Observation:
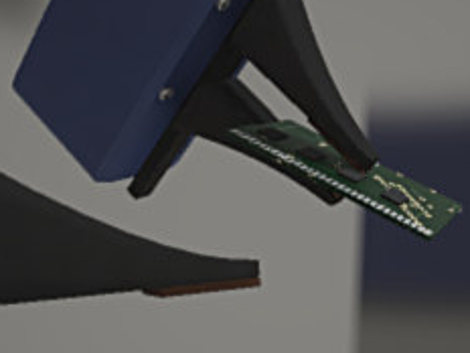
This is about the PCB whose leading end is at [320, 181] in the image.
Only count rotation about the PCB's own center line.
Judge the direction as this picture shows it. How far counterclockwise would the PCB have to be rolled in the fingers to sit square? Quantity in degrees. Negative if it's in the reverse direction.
-19
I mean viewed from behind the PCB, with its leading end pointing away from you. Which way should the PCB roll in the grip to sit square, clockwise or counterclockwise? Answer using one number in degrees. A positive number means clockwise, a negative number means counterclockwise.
-19
